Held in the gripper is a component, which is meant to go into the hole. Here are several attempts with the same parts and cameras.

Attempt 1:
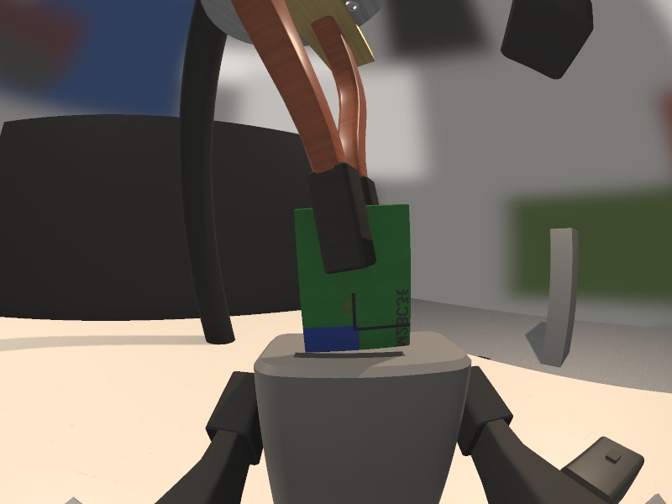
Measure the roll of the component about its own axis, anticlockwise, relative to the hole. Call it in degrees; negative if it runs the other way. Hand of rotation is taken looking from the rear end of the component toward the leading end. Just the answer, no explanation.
1

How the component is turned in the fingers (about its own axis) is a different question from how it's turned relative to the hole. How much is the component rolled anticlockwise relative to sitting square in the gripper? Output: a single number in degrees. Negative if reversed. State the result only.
23

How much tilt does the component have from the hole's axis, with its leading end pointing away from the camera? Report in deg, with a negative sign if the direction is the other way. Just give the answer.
7

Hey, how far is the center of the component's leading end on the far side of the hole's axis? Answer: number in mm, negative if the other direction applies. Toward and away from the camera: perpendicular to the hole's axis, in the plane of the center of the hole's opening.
1
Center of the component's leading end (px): (357, 348)
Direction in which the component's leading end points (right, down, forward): [0.05, 0.99, 0.11]

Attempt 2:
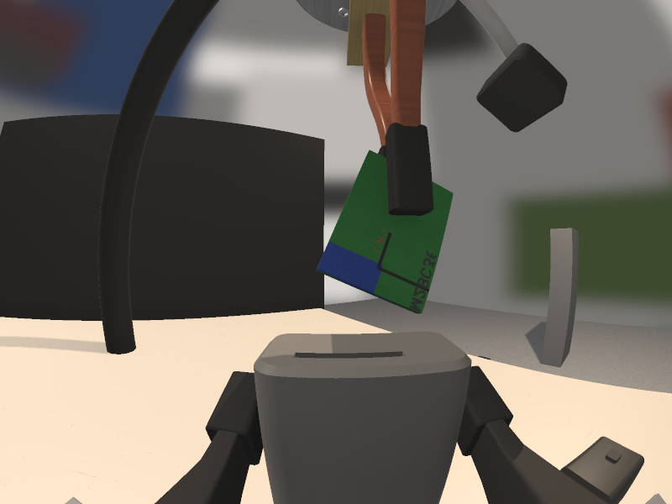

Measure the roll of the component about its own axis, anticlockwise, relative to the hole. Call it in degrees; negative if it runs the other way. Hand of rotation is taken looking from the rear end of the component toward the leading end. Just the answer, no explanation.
8

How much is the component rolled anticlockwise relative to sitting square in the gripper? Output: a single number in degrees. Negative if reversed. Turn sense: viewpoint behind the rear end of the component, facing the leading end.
4

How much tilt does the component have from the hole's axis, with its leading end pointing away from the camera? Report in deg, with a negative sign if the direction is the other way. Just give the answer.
-20

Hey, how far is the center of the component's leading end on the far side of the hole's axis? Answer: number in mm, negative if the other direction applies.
-3
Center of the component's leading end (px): (370, 293)
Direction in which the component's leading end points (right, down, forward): [-0.37, 0.88, -0.30]

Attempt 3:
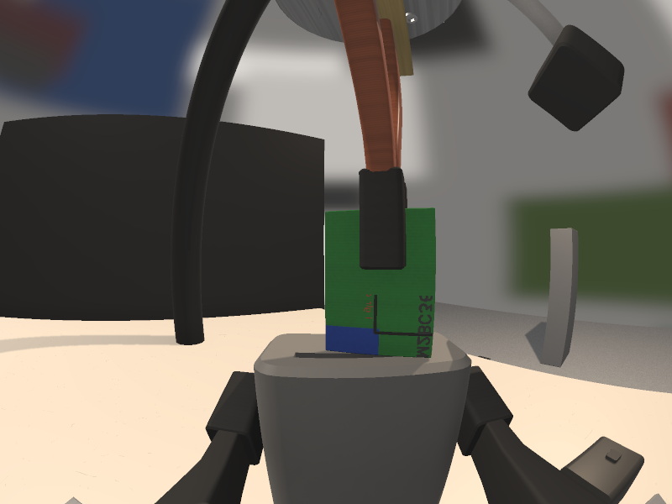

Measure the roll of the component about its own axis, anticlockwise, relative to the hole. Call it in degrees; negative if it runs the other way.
-18

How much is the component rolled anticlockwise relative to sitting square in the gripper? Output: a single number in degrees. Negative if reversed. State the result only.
0

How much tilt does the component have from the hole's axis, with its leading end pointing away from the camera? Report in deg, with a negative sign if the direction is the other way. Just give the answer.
0

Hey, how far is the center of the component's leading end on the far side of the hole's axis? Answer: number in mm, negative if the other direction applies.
0
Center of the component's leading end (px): (377, 353)
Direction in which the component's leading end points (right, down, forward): [0.00, 1.00, -0.01]

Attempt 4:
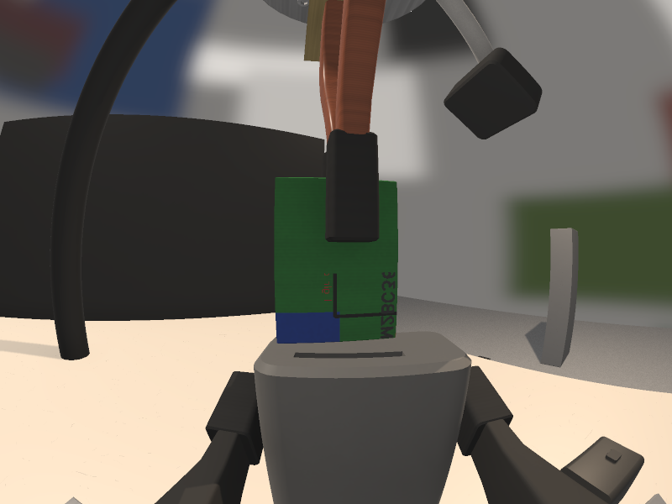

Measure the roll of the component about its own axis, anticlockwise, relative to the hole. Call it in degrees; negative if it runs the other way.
8

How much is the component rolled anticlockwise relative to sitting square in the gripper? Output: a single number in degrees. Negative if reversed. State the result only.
0

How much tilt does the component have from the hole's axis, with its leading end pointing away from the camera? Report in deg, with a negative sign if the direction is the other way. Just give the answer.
2

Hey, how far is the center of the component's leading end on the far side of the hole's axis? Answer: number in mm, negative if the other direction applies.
-6
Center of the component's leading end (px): (337, 340)
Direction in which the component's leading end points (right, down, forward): [0.00, 1.00, 0.02]
